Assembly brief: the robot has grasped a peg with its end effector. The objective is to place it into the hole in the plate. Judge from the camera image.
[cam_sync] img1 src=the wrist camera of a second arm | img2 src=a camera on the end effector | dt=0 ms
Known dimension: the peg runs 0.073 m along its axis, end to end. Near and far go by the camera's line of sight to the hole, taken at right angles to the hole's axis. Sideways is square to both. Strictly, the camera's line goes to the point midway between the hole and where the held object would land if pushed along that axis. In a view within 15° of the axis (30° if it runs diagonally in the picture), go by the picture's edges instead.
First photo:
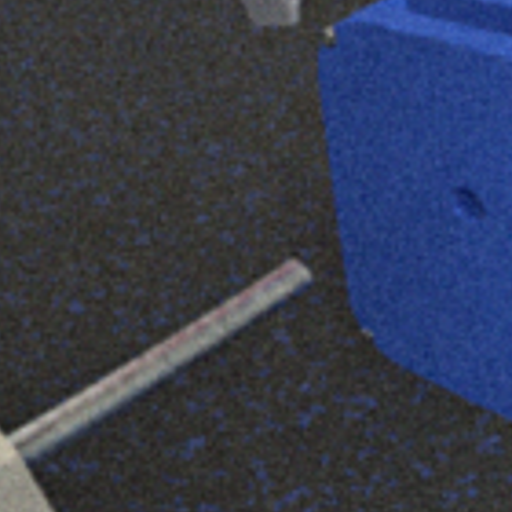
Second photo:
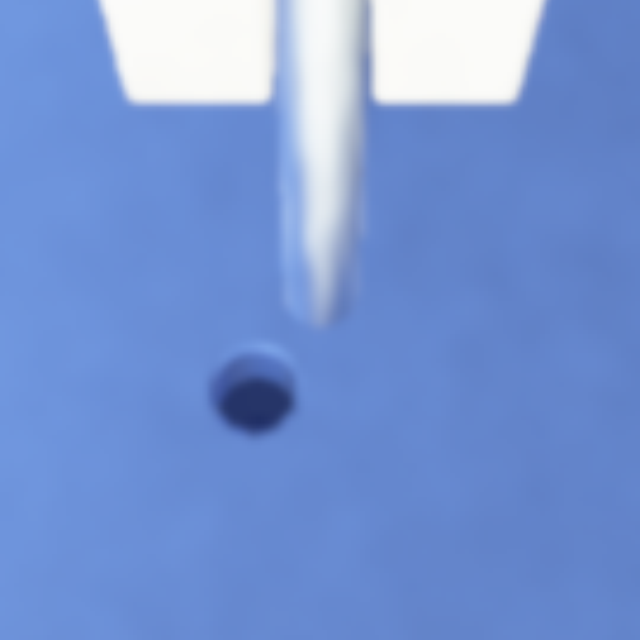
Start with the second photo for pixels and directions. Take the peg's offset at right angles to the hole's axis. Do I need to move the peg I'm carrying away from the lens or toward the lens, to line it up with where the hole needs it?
I need to move it away from the lens.
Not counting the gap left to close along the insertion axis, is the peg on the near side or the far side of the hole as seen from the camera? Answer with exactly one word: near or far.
near
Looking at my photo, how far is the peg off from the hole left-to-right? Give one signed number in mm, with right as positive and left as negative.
+5.2 mm
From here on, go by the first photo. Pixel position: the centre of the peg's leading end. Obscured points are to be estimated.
[300, 274]
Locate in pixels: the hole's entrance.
[467, 205]
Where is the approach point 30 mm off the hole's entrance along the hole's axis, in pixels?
[355, 289]
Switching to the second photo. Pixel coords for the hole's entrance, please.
[255, 389]
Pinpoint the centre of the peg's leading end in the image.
[321, 290]
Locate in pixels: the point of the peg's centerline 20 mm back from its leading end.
[322, 182]
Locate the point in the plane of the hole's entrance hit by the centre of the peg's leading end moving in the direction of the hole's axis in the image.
[320, 444]
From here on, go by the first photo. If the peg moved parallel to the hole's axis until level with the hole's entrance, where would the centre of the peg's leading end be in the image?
[442, 176]
